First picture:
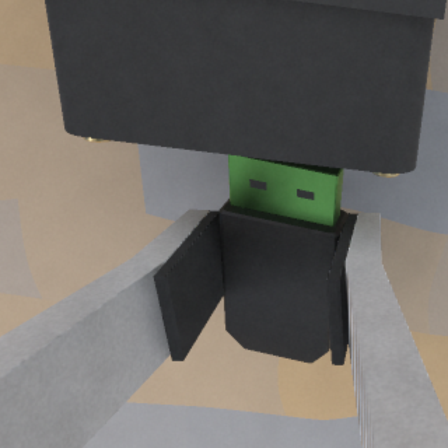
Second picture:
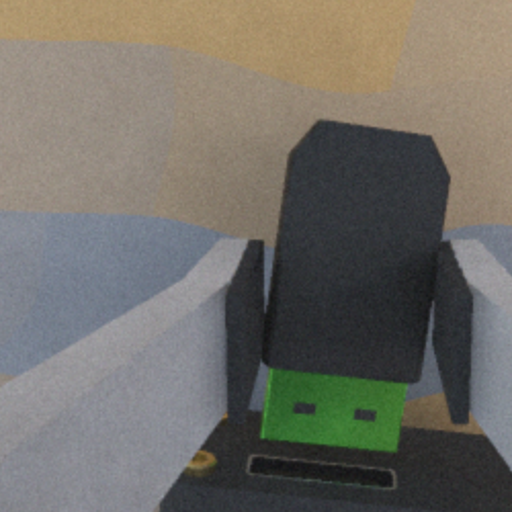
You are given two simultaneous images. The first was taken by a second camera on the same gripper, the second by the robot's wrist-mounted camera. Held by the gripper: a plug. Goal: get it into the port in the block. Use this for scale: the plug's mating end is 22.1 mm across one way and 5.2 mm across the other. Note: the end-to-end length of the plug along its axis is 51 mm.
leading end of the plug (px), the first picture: (286,158)
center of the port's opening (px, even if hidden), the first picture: (285,147)
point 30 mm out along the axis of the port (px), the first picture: (282,286)
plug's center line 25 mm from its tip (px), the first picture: (284,261)
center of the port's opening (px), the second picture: (321,472)
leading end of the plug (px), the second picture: (328,441)
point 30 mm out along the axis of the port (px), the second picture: (342,290)
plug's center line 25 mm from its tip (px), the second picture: (350,289)
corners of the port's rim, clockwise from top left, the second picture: (252,456), (392,470), (393,488), (248,473)
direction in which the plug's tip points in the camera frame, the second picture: [-0.14, 0.99, 0.04]
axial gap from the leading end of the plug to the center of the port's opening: 3.4 mm
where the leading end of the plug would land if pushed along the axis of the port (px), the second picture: (325,460)
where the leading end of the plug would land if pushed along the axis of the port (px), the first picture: (287,141)

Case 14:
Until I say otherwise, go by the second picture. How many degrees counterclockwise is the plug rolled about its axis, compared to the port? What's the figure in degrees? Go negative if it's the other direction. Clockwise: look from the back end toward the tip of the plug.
7

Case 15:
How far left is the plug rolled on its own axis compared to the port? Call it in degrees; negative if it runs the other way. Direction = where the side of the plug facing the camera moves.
-7

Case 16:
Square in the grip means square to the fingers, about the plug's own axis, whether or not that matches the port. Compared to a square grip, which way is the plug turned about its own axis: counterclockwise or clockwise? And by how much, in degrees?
8 degrees counterclockwise

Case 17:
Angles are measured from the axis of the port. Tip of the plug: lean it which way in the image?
Right

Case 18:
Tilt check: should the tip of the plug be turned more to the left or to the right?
right

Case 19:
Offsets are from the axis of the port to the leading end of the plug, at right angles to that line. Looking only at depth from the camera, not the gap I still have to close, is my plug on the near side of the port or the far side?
It's on the far side.

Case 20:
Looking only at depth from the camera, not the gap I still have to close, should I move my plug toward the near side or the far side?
Toward the near side.

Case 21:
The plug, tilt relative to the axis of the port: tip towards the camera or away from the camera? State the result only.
towards

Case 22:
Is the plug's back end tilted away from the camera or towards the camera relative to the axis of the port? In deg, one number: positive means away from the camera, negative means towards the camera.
9

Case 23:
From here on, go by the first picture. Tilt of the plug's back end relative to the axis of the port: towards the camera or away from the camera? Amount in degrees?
9 degrees away
